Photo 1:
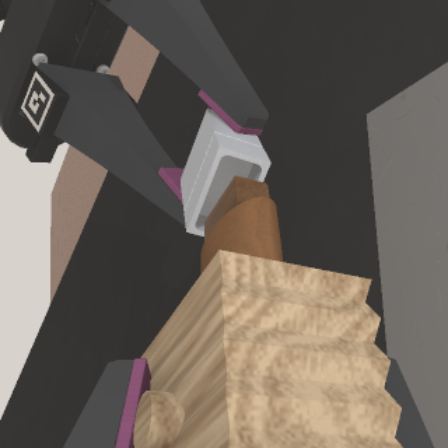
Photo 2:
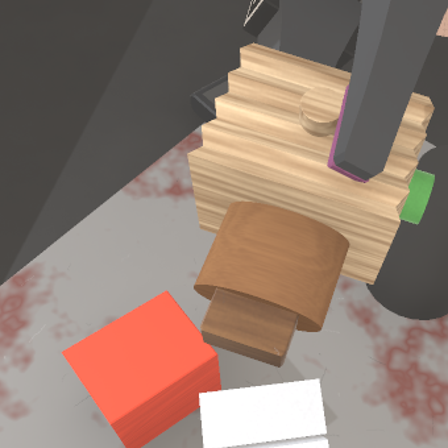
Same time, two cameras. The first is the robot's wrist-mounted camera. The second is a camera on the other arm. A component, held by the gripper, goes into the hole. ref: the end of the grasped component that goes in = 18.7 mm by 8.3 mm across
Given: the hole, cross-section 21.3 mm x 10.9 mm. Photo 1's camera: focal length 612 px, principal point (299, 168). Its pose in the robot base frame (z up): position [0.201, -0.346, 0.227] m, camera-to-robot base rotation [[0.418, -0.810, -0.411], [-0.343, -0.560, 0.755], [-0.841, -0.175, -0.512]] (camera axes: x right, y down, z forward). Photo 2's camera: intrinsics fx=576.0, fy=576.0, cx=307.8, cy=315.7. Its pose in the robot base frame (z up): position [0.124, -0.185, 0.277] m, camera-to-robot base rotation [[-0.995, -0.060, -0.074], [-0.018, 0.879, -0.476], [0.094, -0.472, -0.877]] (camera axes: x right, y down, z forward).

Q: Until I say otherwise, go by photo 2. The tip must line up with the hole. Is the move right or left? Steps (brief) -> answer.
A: Tip at (241, 349), hole at (259, 390)
Gap along the axis ≈ 9.2 mm
Pushed straight in, it lands at (246, 392)
Its miss has a component of 13.4 px left
Scale that way ≈ 4.79 px/mm
Offset = 13.4 / 4.79 = 2.8 mm
Answer: Right

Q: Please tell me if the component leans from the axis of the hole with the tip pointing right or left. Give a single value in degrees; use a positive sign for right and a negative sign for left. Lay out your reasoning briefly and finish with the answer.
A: Tip at (241, 349)
50 mm back along its center line: (311, 167)
If it were straight, that would be at (218, 143)
The difference has a component of 90.5 px right
At about 4.14 px/mm, that's 90.5 / 4.14 = 21.9 mm
Its tail end leans asin(21.9 / 50) = 26° that way, so its tip points left
Answer: -26

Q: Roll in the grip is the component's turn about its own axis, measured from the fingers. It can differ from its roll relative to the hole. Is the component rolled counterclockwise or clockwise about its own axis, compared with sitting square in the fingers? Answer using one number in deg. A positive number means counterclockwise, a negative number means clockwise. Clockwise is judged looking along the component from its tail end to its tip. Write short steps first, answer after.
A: Across its tip, its midline runs from (202, 336) to (280, 362)
Square in the fingers, that would run from (205, 331) to (275, 366)
So it's rolled about 28° clockwise
Answer: -28

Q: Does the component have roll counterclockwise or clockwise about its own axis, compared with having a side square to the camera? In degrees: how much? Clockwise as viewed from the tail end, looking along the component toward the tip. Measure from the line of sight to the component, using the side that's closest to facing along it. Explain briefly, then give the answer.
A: Across its tip, its midline runs from (202, 336) to (280, 362)
Square to the camera, that would run from (202, 334) to (280, 364)
So it's rolled about 8° clockwise
Answer: 8 degrees clockwise

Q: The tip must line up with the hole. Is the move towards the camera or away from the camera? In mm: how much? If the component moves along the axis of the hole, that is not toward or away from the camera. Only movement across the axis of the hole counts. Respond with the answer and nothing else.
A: 0.6 mm away

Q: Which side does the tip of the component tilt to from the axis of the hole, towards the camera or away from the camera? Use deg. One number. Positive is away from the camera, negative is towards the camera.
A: -7

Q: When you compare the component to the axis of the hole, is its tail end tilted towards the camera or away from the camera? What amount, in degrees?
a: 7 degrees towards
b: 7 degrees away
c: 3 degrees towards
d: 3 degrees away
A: b
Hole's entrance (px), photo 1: (228, 197)
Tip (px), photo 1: (234, 202)
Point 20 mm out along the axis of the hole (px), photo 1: (239, 234)
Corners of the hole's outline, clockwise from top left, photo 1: (222, 153), (263, 166), (233, 239), (193, 228)
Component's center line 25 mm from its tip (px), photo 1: (241, 295)
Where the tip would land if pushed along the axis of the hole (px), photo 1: (230, 187)

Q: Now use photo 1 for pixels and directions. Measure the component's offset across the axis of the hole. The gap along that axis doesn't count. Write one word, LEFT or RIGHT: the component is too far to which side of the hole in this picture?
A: RIGHT

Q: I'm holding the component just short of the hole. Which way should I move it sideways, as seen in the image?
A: Left.
